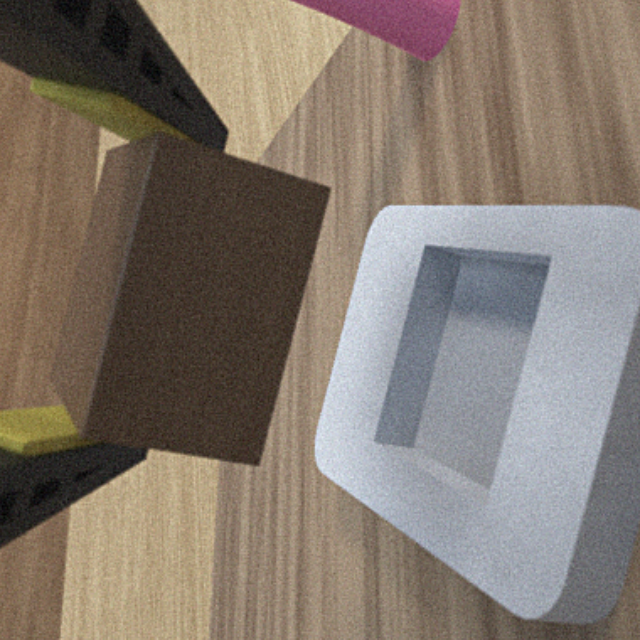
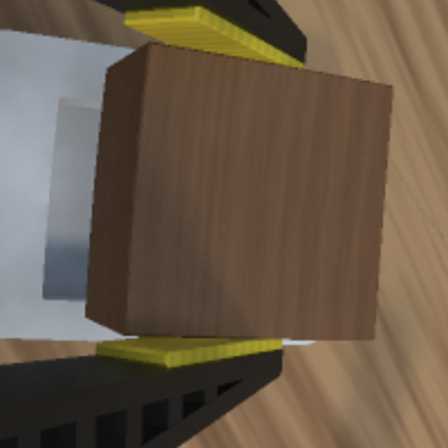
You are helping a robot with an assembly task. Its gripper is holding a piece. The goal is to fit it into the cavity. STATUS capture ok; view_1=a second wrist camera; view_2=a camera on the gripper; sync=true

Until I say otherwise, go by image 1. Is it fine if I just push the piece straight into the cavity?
Yes. It's lined up and straight, so slide it straight in.
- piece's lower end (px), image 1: (251, 311)
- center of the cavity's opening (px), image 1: (451, 360)
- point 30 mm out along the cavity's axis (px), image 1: (312, 326)
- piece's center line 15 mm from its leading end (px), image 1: (166, 291)
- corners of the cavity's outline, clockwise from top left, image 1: (424, 244), (552, 255), (486, 505), (373, 441)
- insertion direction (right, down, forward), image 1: [0.88, 0.21, 0.43]
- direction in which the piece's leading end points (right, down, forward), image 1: [0.87, 0.22, 0.43]
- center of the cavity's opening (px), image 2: (143, 206)
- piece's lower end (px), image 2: (207, 202)
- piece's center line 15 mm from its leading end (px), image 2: (238, 201)
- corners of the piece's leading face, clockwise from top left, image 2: (106, 68), (320, 102), (303, 324), (84, 317)
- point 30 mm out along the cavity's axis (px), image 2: (186, 203)
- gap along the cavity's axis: 41.7 mm
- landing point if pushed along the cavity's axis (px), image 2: (143, 206)
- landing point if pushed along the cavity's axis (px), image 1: (451, 360)
